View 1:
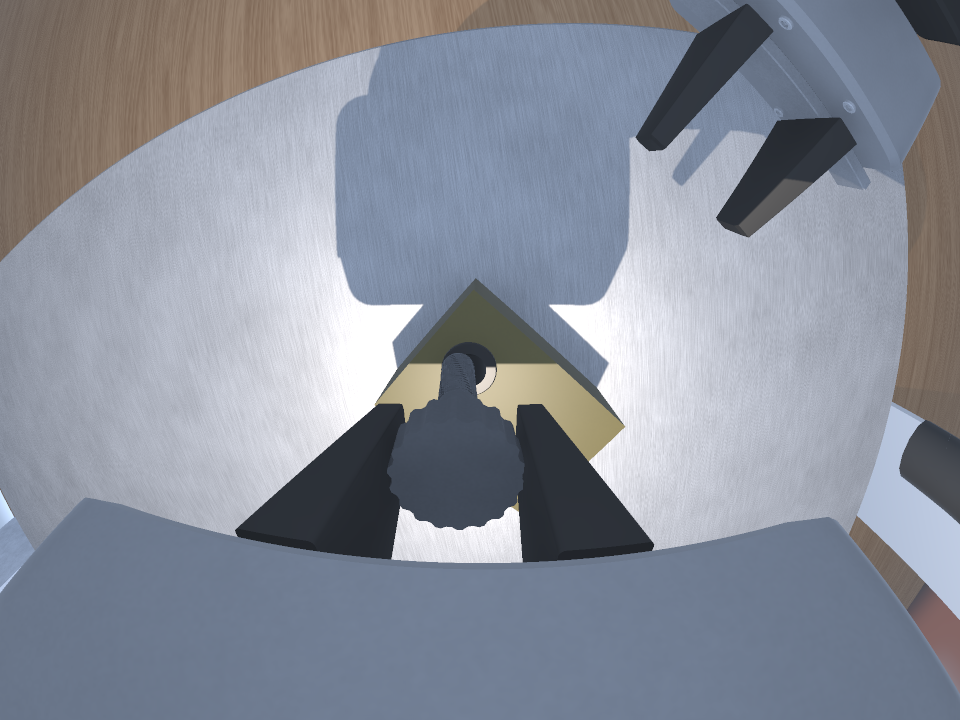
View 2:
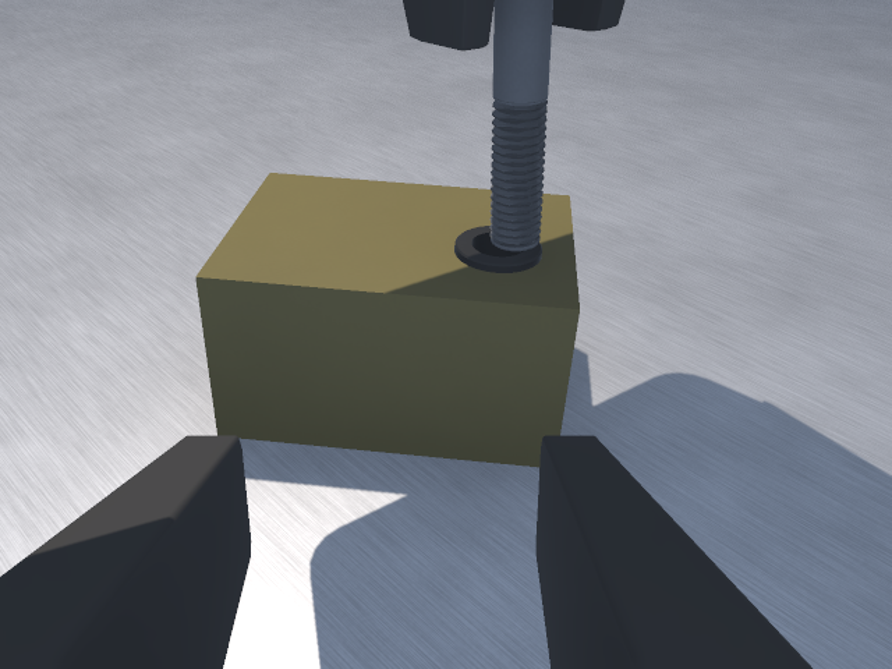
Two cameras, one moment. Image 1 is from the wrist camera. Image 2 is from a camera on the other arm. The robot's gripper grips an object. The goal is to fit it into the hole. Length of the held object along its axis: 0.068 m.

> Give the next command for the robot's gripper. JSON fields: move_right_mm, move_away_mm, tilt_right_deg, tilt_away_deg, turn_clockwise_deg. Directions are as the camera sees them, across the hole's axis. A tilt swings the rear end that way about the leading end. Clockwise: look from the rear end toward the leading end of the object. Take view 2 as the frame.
{"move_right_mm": -3.7, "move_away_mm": -1.7, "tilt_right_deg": 3, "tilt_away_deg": 1, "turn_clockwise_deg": 0}
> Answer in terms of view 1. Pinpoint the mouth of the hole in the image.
[468, 370]
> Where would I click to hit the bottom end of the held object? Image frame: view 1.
[458, 367]
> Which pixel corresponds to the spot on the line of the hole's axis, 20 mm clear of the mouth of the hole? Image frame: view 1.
[466, 390]
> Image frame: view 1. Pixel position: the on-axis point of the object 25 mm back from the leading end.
[457, 395]
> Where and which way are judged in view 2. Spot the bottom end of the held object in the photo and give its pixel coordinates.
[515, 240]
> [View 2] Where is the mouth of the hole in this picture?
[498, 244]
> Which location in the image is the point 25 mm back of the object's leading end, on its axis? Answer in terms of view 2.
[518, 137]
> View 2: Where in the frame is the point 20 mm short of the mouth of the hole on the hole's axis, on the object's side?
[505, 162]
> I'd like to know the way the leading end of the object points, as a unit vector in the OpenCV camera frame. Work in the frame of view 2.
[0.02, 0.83, 0.55]
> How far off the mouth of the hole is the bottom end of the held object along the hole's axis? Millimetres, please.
0.5 mm
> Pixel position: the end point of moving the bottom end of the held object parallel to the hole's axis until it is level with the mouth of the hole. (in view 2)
[514, 242]
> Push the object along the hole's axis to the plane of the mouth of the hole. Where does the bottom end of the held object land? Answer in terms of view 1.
[458, 367]
